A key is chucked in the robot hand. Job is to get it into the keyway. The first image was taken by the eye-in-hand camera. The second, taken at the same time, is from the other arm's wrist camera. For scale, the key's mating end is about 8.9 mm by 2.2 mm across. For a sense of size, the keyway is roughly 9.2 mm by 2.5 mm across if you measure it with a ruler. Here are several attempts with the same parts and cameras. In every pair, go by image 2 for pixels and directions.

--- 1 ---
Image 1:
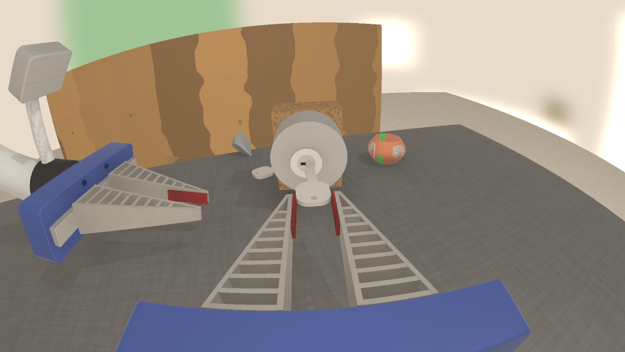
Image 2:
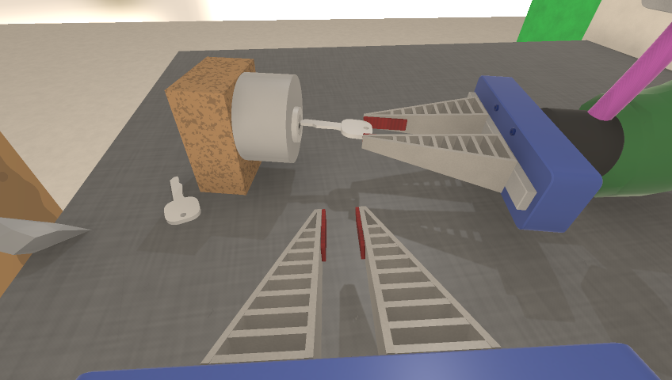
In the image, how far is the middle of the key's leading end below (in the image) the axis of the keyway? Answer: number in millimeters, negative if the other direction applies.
-1.6

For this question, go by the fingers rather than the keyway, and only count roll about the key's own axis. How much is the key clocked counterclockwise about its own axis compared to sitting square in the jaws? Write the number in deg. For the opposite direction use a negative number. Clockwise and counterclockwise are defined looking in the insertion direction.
-1.6

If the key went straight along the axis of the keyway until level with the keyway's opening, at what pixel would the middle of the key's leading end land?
[300, 122]

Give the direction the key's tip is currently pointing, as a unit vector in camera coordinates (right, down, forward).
[-0.99, -0.10, -0.06]

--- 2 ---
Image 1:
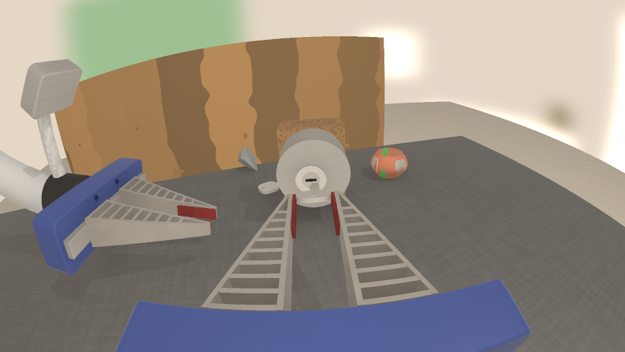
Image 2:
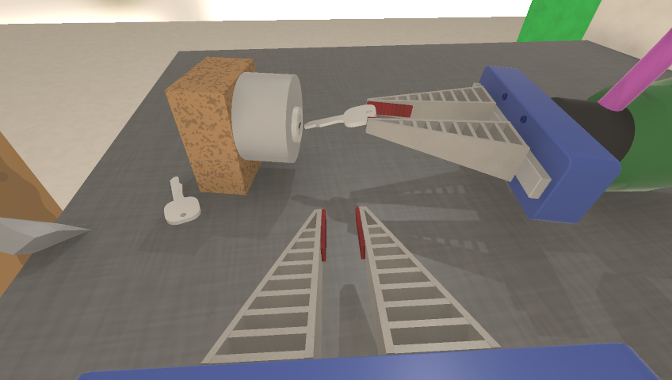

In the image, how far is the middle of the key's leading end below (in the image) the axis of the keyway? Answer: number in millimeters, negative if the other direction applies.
1.1

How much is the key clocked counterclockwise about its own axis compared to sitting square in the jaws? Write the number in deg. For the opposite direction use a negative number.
1.7

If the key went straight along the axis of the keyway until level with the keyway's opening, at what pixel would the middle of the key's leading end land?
[300, 126]

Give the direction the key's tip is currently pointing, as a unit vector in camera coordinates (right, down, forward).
[-0.96, 0.14, 0.24]

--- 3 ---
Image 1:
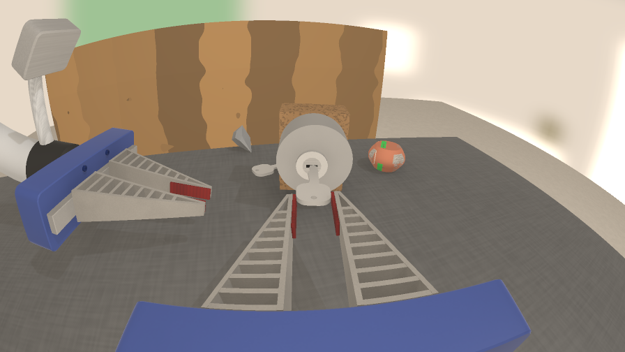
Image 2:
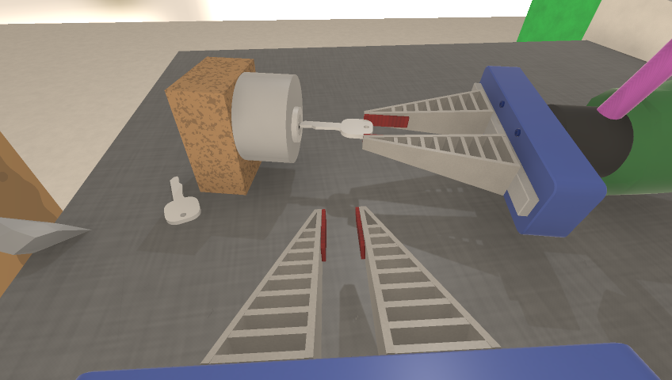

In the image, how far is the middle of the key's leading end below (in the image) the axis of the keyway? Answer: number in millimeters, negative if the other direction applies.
0.0

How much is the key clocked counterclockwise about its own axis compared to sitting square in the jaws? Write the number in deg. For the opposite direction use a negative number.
-6.0

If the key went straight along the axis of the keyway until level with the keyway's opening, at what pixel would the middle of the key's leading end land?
[299, 124]

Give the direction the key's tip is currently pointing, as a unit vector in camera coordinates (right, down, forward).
[-1.00, -0.07, 0.05]
